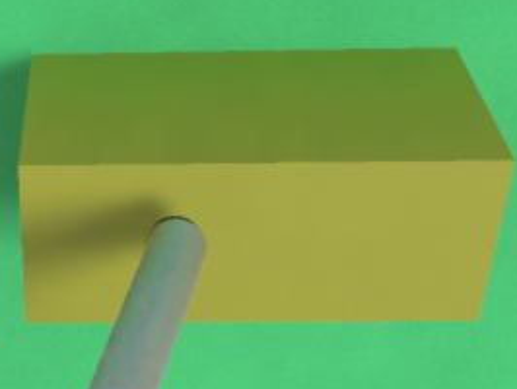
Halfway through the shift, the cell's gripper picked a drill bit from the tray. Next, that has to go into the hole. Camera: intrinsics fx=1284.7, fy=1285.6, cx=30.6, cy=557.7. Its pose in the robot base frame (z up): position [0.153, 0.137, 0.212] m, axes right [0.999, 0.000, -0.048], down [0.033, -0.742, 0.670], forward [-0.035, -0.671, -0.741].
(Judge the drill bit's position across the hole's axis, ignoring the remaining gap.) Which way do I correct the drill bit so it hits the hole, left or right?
left

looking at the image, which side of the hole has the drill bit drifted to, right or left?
right

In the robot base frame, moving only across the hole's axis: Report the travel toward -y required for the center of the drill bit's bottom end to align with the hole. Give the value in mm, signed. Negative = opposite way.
4.2

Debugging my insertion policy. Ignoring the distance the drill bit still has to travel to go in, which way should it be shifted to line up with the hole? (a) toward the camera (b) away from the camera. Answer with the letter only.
b

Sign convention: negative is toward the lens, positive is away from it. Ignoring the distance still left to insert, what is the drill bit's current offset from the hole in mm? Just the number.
-4.1

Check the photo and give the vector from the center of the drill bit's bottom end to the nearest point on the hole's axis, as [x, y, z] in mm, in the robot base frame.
[-0.2, -4.2, 0.0]
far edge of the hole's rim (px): [175, 267]

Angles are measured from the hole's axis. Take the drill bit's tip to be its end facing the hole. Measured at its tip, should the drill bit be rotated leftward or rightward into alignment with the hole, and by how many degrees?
Leftward, 13.5°

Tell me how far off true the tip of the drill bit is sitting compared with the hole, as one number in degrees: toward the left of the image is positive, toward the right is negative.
-13.5°
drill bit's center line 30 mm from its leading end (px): [130, 370]

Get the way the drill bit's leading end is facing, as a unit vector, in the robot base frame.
[0.23, 0.05, -0.97]
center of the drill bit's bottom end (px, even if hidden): [179, 242]
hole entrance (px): [173, 242]
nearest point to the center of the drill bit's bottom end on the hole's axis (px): [175, 269]
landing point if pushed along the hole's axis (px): [177, 215]
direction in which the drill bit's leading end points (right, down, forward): [0.27, -0.68, 0.68]

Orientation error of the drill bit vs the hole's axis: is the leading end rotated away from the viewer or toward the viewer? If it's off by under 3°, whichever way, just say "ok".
ok
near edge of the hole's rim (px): [171, 216]
